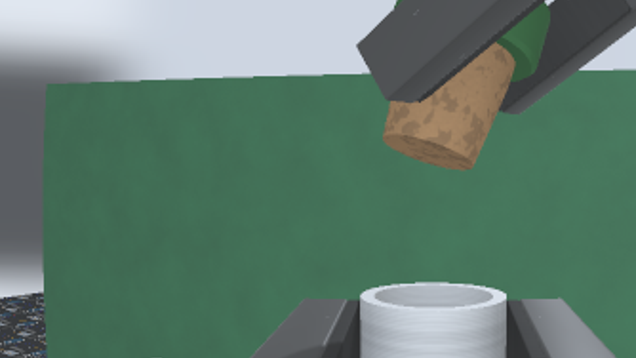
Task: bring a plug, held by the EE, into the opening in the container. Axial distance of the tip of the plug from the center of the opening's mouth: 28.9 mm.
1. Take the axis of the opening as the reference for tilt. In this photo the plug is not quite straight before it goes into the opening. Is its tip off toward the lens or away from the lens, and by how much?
Toward the lens, 14°
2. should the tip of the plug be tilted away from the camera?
yes
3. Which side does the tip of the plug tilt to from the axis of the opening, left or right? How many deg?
left, 17°
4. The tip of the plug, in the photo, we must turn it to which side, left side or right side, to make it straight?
right
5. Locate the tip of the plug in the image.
x=427, y=152
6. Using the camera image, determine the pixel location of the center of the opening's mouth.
x=433, y=295
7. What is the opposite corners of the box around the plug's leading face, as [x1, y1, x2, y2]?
[382, 134, 473, 170]
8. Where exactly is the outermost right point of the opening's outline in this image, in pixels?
x=492, y=295
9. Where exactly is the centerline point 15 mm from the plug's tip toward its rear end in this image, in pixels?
x=449, y=85
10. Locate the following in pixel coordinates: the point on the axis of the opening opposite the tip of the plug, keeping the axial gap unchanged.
x=434, y=152
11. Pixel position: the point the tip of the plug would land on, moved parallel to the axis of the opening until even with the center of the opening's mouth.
x=427, y=293
